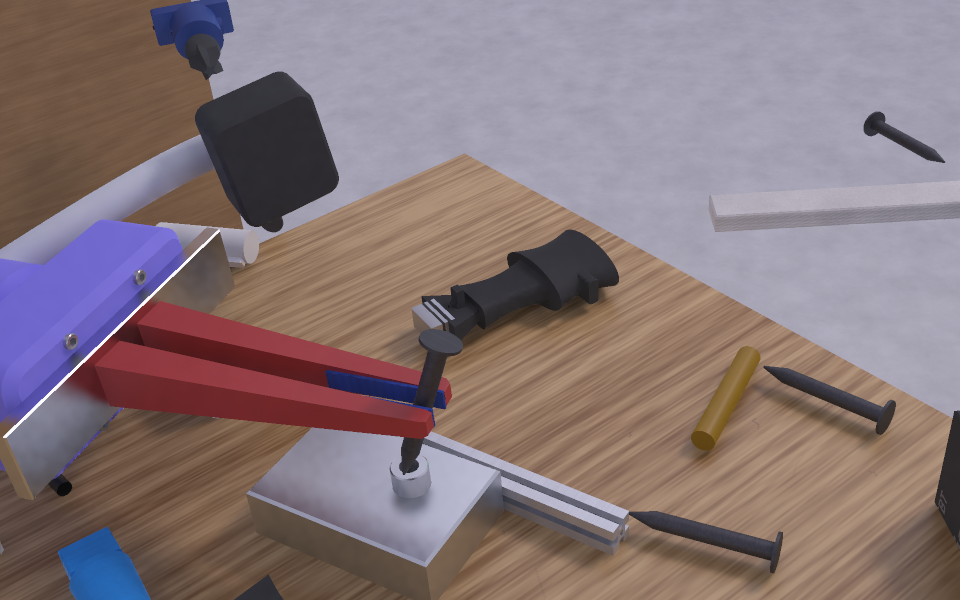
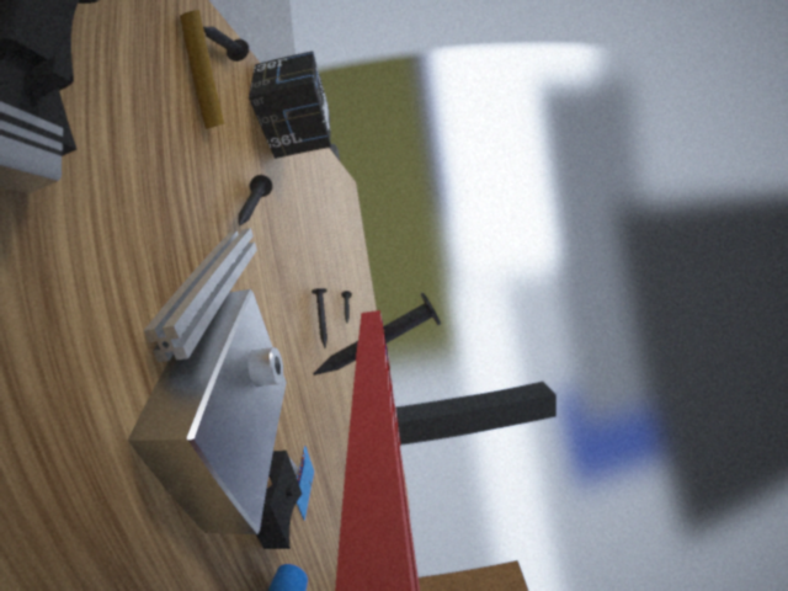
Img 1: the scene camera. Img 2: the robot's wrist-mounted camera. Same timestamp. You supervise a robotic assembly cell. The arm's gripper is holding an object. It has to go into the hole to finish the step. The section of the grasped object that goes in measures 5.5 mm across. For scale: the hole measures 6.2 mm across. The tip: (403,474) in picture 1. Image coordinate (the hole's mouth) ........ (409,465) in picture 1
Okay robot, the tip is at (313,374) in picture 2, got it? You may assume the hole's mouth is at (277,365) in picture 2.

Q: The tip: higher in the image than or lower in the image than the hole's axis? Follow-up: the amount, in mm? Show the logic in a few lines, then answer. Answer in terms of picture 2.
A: Tip at (313,374), hole at (277,365)
Gap along the axis ≈ 8.3 mm
Pushed straight in, it lands at (289,377)
Its miss has a component of 13.3 px toward the bottom of the picture
Scale that way ≈ 3.07 px/mm
Offset = 13.3 / 3.07 = 4.3 mm
=> Lower, 4.3 mm

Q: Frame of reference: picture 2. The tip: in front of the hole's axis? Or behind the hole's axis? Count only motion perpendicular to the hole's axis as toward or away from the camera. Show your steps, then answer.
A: Picture 2: tip at (313,374), hole at (277,365)
Picture 1: tip at (403,474), hole at (409,465)
Let g be the gap along the axis, d the offset away from picture 2's camera, and s the offset downward in picture 2
s ≈ 4.3 mm
In picture 2 it looks 11.4 mm out along the axis: 0.95 g + 0.31 d - 0.01 s = 11.4
In picture 1 it looks -2.1 mm out along the axis: 0.73 g - 0.67 d - 0.14 s = -2.1
Solving: g = 8.3 mm, d = 11.3 mm
=> Behind

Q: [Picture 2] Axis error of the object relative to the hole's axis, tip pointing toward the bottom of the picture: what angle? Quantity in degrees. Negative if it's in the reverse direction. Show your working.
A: Tip at (313,374)
30 mm back along its center line: (391,330)
If it were straight, that would be at (402,362)
The difference has a component of 32.3 px toward the top of the picture
At about 3.05 px/mm, that's 32.3 / 3.05 = 10.6 mm
Its tail end leans asin(10.6 / 30) = 21° that way, so its tip points toward the bottom of the picture
=> 21
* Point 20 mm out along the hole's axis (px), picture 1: (401,415)
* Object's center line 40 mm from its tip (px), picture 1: (436,356)
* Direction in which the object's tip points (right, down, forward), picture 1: [-0.25, 0.86, 0.44]
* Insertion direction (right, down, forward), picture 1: [0.08, 0.81, 0.58]
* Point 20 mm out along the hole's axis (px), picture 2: (339,357)
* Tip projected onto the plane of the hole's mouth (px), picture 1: (407,494)

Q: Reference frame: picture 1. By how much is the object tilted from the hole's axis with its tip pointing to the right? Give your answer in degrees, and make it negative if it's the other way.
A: -20
